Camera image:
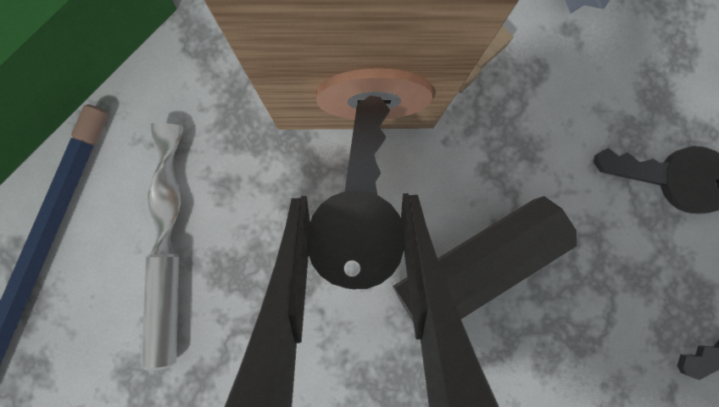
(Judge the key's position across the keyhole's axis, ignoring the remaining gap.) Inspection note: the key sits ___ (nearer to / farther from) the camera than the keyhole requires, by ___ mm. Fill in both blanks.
Nearer to, 6 mm

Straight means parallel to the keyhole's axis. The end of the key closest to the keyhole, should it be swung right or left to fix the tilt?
It should be swung left.

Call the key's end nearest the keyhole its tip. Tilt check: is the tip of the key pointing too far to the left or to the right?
right

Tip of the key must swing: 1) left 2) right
1
